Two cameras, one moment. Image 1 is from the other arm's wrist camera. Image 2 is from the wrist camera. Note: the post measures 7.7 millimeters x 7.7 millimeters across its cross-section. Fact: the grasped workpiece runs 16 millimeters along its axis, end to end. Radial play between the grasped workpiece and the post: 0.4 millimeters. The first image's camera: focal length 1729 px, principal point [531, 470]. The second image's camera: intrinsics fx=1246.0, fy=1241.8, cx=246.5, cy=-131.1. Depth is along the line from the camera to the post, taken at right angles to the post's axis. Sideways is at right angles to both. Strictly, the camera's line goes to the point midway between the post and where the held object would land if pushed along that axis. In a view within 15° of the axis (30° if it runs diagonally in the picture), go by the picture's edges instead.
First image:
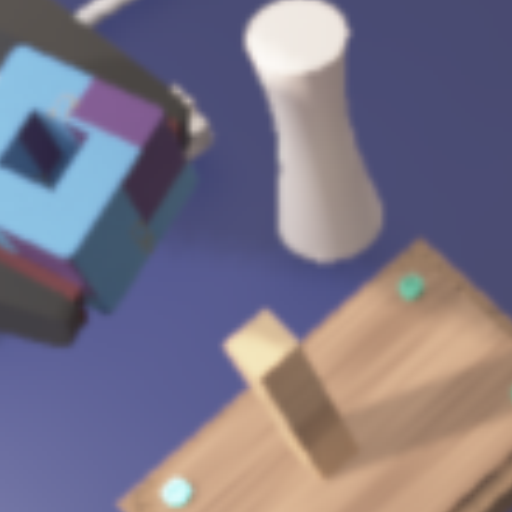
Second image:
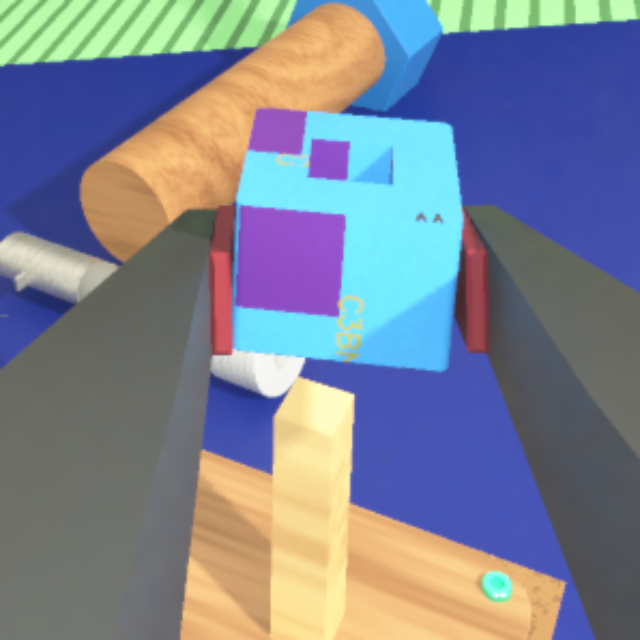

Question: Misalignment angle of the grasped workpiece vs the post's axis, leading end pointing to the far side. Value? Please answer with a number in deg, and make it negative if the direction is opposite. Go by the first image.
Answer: 5

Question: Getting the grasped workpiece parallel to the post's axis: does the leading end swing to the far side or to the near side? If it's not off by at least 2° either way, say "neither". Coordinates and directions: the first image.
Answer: near side

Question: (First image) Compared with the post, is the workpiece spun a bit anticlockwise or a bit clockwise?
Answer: anticlockwise

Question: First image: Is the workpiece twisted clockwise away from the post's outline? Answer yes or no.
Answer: No

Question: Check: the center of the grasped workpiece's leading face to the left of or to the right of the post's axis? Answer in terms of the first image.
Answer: left

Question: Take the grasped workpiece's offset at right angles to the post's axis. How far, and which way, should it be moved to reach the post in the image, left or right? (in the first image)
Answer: 10 mm right

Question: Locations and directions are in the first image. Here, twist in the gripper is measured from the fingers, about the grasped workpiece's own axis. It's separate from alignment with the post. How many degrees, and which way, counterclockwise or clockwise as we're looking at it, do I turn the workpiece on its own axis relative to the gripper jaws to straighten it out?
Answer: 5 degrees counterclockwise

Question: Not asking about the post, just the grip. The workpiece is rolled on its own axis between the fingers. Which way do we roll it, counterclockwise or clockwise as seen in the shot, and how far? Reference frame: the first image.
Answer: Counterclockwise, 5°

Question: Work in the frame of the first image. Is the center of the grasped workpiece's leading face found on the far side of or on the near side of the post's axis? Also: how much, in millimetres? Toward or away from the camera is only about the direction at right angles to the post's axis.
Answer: far side, 12 mm

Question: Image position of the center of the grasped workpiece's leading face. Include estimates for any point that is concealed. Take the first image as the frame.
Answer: [87, 214]

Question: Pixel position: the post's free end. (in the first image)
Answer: [261, 343]

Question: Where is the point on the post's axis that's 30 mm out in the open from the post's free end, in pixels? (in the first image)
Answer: [194, 232]

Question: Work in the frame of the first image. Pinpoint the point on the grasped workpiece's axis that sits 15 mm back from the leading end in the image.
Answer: [46, 154]

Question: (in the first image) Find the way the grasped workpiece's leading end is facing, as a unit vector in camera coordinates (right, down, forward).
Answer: [0.08, 0.34, 0.94]

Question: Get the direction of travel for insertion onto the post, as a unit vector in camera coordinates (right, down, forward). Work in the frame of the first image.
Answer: [0.14, 0.39, 0.91]

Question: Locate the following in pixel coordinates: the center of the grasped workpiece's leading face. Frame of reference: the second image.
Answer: [341, 299]

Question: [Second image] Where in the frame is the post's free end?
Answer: [314, 405]

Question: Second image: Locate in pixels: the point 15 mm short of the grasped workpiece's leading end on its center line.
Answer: [350, 171]

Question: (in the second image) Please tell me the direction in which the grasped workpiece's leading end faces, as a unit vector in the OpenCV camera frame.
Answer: [-0.04, 0.97, 0.25]

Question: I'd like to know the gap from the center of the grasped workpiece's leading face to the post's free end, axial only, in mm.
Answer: 29 mm

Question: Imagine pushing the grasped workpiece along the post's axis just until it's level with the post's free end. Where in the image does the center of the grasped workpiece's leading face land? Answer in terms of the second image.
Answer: [332, 507]

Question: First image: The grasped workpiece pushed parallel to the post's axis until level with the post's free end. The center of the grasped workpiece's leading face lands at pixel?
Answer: [161, 320]

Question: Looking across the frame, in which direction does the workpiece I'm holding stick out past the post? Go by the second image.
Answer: To the right.
